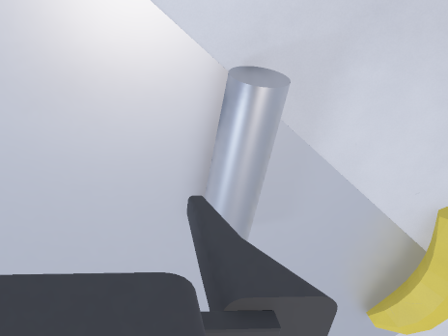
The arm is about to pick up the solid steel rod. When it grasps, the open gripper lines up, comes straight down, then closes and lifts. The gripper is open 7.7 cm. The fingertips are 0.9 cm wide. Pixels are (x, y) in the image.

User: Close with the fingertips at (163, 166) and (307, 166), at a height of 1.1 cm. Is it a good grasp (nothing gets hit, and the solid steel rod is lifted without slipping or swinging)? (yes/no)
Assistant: yes
